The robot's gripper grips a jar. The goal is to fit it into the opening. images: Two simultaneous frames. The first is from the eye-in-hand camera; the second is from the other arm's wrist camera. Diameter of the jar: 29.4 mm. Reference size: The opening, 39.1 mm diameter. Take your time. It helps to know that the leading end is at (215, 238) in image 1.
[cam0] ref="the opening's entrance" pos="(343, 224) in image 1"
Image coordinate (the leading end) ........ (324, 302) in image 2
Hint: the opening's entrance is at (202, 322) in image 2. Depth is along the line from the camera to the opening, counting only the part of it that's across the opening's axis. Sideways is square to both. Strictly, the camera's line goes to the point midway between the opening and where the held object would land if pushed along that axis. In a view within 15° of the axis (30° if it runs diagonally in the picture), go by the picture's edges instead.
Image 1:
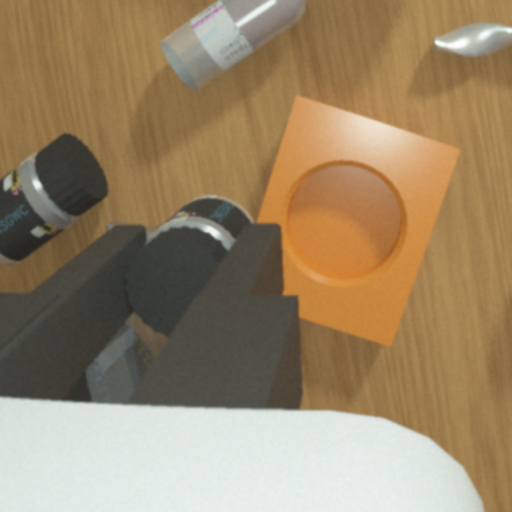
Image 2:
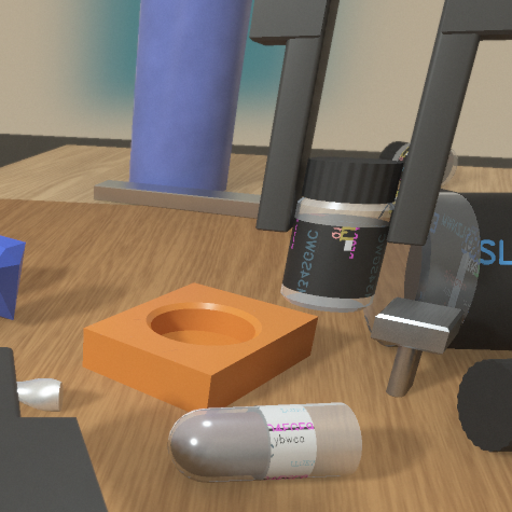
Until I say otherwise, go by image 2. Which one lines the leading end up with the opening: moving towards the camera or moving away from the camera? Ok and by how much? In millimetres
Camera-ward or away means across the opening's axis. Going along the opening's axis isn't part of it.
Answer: away, 4 mm
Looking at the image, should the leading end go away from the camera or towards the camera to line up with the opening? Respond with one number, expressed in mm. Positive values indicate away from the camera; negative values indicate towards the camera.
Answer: 4
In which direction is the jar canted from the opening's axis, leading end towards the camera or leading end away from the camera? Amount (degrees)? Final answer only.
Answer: towards, 6°
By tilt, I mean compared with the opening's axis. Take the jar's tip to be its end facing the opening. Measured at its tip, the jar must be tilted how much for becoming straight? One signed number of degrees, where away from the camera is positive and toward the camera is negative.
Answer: +6°
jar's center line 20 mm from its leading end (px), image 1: (200, 257)
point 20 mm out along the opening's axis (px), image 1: (339, 234)
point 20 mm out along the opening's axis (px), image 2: (208, 272)
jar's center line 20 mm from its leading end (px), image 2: (336, 244)
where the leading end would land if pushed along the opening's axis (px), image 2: (316, 339)
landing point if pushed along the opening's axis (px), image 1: (224, 231)
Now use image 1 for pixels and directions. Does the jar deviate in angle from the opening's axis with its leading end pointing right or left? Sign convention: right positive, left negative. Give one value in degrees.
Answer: 0
